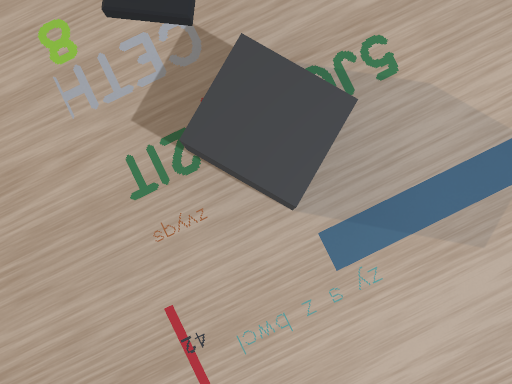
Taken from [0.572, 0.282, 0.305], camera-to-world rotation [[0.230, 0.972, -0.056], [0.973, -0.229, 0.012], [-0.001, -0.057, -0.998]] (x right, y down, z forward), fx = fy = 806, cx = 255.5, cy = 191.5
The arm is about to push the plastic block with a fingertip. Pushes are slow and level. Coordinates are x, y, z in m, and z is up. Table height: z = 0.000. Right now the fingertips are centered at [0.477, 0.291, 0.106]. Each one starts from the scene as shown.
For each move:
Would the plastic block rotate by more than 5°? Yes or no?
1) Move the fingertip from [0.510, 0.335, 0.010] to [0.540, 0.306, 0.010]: Yes
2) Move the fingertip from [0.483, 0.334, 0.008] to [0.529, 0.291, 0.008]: Yes
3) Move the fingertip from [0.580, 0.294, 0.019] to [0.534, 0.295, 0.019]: Yes
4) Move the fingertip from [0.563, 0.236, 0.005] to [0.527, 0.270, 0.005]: Yes
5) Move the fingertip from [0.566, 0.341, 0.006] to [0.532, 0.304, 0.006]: Yes
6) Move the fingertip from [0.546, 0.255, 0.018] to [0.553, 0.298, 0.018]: Yes
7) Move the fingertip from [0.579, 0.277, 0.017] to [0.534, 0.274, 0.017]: Yes
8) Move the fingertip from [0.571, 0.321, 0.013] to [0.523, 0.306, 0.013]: Yes
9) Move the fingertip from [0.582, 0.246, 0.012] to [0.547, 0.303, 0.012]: Yes
